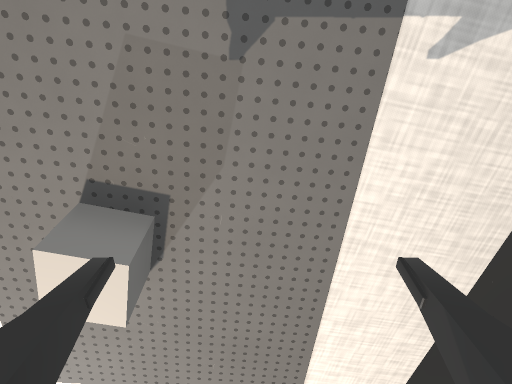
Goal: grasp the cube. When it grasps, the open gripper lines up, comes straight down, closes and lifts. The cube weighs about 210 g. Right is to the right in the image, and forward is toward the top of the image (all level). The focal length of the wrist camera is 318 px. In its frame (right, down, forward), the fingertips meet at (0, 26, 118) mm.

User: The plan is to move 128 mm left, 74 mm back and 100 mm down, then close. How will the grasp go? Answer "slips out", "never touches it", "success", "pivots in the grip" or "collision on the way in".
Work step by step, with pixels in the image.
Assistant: Open fingertips: (17, 250) and (154, 250)
Their height above the table: 33 mm
Way in: clear.
The fingers overlap it by 28 mm from their tips.
Width at the pads: 61 mm
Once gripped, the pads press on it about 5° from head-on.
Weight: about 210 g
Center of mass: (101, 262), 15 mm horizontally from the middle of where it's gripped
The pads can hold that.
Answer: success
